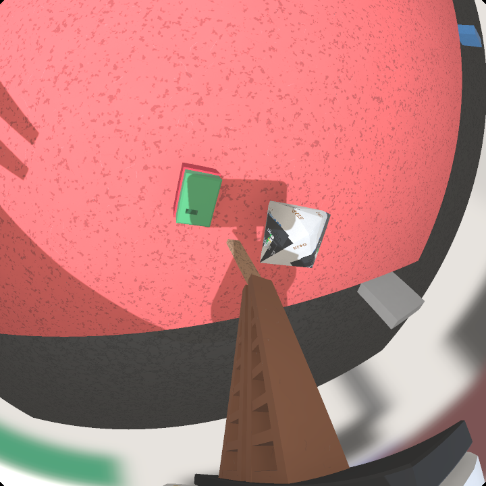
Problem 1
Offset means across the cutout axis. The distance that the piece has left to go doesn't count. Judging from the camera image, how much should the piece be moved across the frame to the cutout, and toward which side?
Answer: 19.5 mm toward the left
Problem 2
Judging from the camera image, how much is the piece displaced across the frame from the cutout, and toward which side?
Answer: 19.5 mm toward the right
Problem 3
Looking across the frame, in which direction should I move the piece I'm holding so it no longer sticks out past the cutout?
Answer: To the left.
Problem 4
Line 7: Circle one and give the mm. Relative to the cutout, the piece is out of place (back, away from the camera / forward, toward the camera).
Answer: Back, away from the camera, 12.7 mm
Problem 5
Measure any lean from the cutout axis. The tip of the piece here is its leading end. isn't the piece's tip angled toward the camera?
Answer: yes
